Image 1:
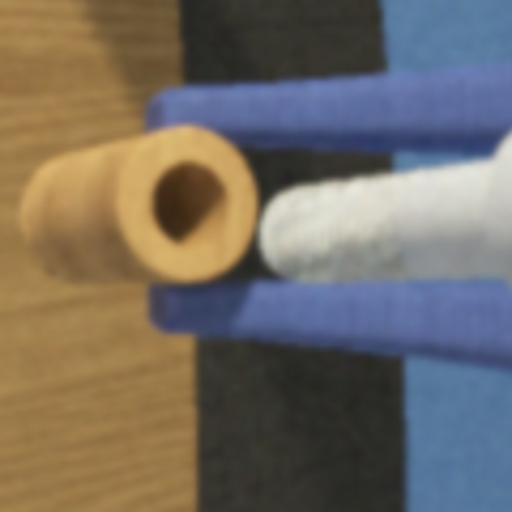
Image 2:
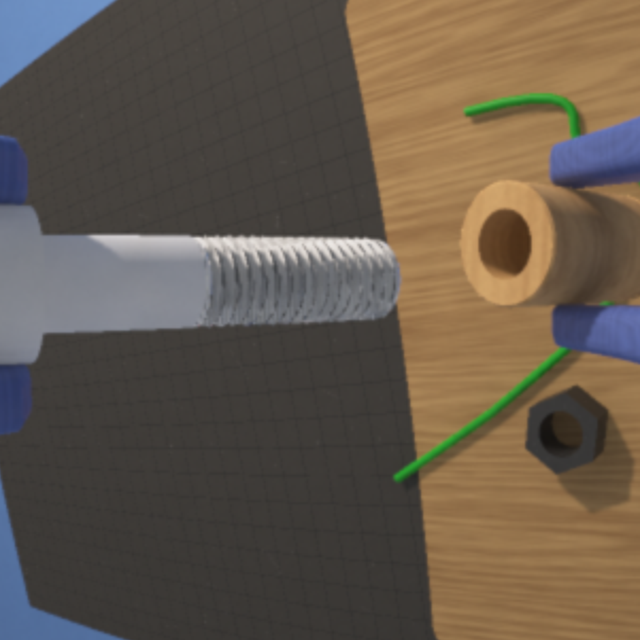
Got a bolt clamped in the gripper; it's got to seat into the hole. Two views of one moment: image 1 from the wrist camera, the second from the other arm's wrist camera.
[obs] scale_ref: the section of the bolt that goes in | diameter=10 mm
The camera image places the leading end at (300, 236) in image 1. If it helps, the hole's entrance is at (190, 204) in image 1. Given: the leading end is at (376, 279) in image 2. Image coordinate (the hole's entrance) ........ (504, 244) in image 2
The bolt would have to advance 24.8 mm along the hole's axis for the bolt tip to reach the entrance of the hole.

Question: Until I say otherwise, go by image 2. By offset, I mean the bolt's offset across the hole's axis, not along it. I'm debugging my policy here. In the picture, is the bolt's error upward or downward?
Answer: Downward
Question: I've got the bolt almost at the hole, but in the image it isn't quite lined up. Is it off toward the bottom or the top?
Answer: bottom
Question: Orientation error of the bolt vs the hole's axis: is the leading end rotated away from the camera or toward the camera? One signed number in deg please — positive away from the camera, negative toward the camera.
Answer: -1
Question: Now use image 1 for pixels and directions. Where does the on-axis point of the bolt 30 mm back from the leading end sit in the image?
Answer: (469, 221)
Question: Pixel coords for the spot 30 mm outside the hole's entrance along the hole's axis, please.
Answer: (323, 185)
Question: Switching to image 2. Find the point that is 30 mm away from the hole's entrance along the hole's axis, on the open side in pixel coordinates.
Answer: (341, 239)
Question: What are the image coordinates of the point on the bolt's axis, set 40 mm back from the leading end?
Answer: (53, 283)
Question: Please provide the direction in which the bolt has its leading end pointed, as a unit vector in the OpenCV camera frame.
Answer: [0.90, -0.01, 0.44]
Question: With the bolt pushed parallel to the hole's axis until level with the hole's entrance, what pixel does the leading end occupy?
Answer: (506, 277)
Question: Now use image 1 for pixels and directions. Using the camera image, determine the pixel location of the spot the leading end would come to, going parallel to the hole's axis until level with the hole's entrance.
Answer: (193, 245)
